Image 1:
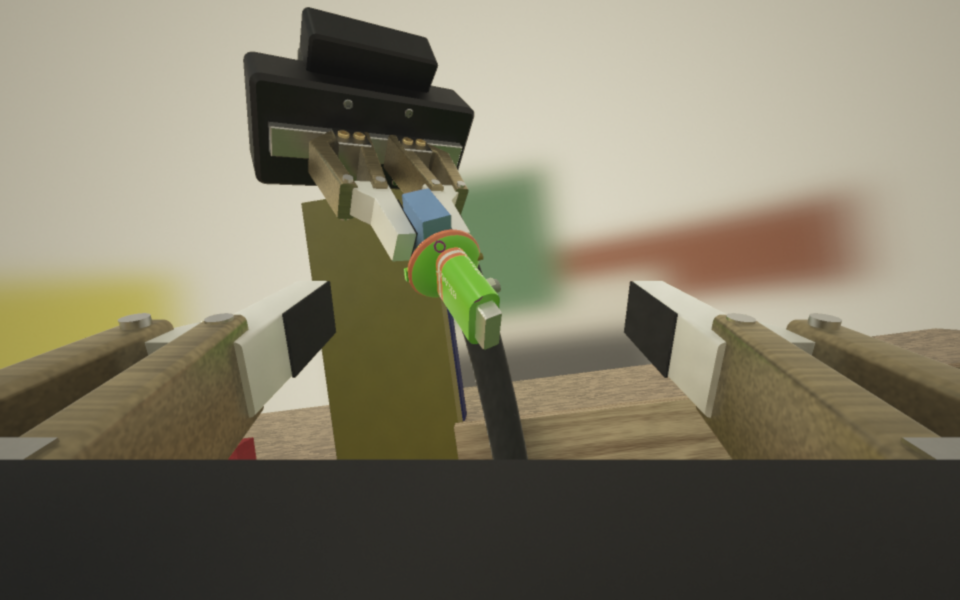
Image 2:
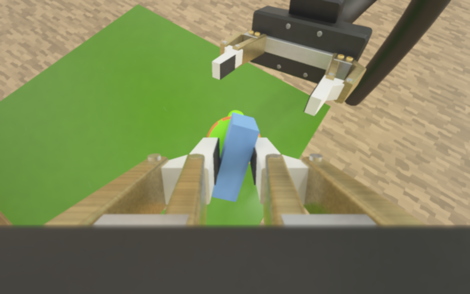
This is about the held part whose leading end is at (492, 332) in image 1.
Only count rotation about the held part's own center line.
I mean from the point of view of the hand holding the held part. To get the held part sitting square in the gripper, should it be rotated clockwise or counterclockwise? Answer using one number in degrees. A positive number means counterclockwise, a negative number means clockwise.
+16

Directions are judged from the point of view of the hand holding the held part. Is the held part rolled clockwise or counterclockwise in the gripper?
Clockwise

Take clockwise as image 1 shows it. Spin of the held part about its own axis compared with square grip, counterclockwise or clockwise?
Counterclockwise
